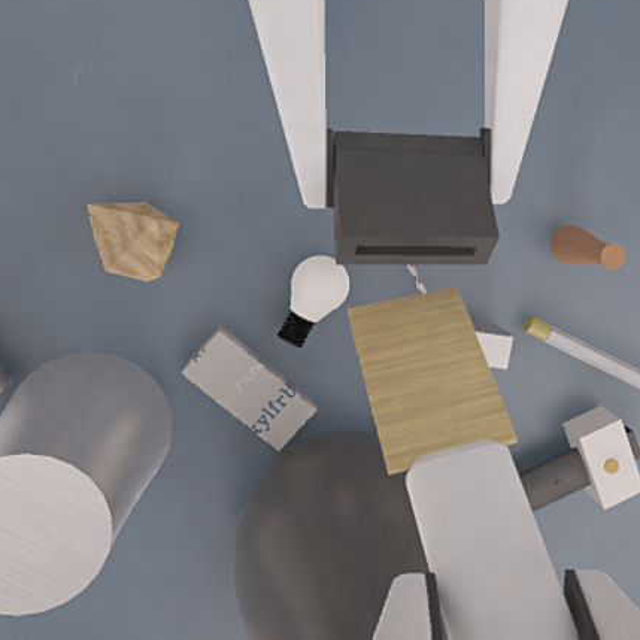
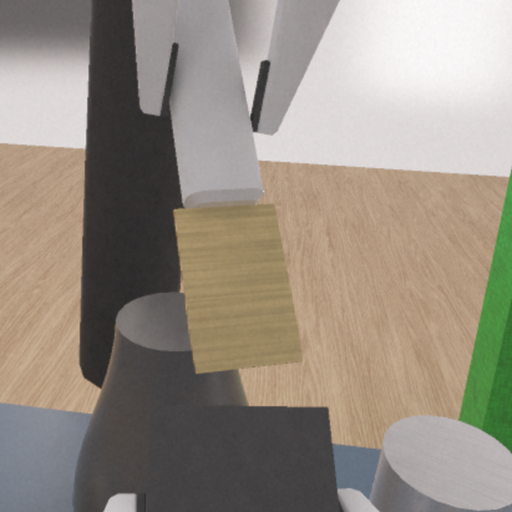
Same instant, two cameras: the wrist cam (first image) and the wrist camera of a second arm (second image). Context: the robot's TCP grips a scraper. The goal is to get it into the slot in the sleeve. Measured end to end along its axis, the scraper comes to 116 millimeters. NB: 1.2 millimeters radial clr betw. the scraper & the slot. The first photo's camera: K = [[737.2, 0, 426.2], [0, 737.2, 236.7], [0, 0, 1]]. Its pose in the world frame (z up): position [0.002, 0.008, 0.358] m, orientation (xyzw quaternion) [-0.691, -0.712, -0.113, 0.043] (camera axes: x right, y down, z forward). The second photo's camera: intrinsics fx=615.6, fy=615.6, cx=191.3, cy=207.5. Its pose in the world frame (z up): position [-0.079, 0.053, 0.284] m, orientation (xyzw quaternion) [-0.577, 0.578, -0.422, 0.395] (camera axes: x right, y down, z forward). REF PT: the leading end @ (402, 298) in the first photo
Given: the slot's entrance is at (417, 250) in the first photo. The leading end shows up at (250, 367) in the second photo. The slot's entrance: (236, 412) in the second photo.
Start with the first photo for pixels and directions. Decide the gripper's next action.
Tilt the scraper's rear end 10° to the left and 8° away from the viewer, pivoting on its leading end. Roll it 7° clockwise, as seen from its rear end. Shift the scraper 4.1 mm to the right and 2.2 mm toward the viewer. Then push it straight in.
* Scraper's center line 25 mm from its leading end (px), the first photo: (436, 403)
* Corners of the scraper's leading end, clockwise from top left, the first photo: (347, 308), (456, 286), (455, 288), (347, 310)
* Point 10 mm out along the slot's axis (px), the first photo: (422, 292)
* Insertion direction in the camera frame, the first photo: [-0.11, -0.83, 0.55]
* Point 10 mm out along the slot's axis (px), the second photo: (235, 361)
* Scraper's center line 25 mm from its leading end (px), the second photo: (231, 252)
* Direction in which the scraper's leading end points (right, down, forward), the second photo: [0.13, 0.93, -0.35]
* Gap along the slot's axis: 9.7 mm
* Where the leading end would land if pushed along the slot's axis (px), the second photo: (252, 416)
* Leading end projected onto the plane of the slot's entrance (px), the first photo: (398, 258)
